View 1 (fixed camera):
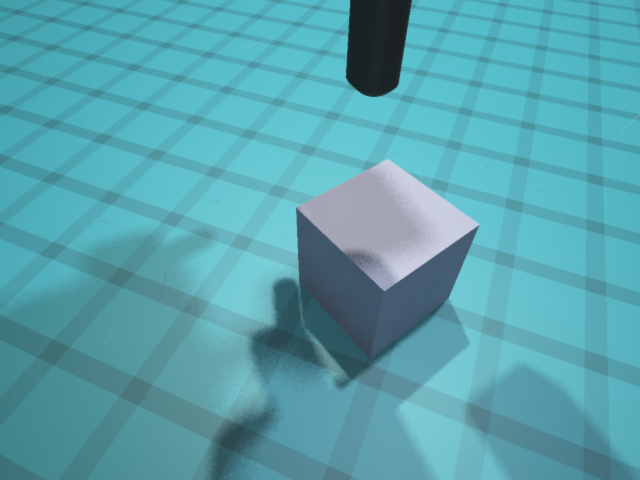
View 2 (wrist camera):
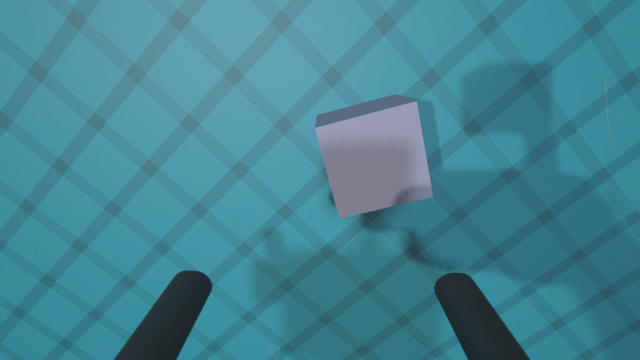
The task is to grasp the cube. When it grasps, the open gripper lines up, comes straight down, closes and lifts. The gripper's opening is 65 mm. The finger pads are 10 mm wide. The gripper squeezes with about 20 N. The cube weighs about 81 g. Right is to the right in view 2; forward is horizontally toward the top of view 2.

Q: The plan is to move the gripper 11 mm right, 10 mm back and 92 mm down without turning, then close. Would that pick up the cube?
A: No.

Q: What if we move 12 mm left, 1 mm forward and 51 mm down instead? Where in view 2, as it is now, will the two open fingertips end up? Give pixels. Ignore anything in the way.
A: [223, 210] and [369, 211]

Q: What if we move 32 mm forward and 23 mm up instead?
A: [162, 217] and [484, 219]

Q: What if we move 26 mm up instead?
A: [176, 353] and [469, 356]

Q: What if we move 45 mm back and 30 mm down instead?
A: [246, 328] and [399, 330]
